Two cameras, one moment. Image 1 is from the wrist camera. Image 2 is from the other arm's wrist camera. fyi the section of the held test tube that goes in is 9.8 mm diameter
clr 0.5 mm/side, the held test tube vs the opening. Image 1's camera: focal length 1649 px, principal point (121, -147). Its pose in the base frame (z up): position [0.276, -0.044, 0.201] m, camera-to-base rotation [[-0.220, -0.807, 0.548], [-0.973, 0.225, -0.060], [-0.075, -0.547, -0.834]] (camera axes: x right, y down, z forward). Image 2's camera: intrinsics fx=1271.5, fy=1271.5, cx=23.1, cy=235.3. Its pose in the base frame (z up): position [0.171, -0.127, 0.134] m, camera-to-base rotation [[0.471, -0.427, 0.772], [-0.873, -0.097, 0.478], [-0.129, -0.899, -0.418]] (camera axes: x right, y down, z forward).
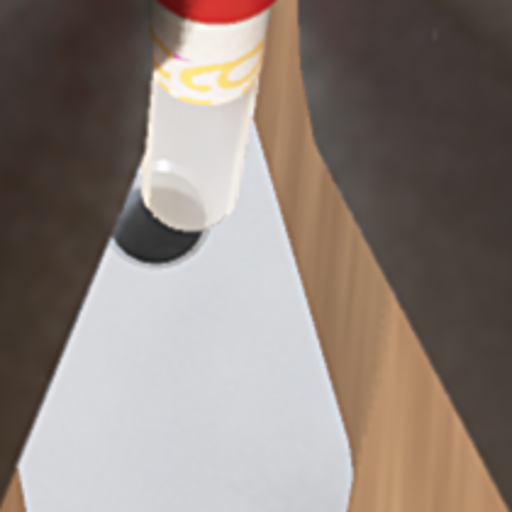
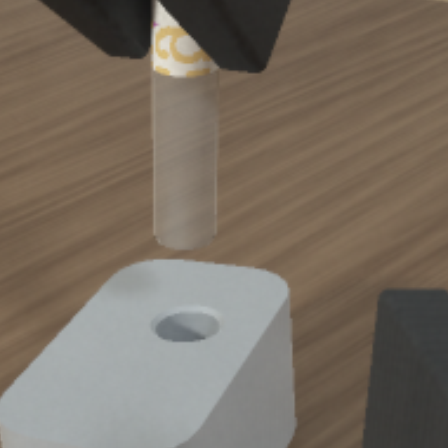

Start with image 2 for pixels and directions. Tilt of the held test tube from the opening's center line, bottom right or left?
Left

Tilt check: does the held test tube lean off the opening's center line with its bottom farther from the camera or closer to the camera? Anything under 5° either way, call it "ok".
ok

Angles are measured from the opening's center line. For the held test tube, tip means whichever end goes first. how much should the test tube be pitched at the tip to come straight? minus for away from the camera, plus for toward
+2°

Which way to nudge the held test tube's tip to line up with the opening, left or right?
Left

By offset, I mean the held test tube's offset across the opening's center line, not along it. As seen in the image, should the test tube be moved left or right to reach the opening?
Left

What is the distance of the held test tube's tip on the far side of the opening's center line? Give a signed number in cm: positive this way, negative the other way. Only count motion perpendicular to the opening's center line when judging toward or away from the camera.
-0.64

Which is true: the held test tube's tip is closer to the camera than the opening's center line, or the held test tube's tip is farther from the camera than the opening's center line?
Closer

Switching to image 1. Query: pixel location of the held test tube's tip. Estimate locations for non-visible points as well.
(190, 187)

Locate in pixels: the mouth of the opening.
(156, 213)

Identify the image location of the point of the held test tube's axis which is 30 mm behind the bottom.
(205, 42)

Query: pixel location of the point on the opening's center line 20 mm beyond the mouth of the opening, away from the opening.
(144, 140)

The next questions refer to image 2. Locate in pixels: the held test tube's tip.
(184, 237)

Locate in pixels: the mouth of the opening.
(187, 323)

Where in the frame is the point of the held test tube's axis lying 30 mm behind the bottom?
(185, 55)

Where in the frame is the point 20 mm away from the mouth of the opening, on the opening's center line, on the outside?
(177, 215)

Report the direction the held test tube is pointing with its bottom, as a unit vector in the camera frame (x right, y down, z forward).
[0.05, 0.89, 0.45]

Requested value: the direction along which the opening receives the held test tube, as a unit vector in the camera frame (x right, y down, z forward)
[0.13, 0.90, 0.42]

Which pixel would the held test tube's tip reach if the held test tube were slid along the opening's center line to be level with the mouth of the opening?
(193, 342)

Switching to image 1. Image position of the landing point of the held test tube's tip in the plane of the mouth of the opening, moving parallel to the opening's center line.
(197, 254)
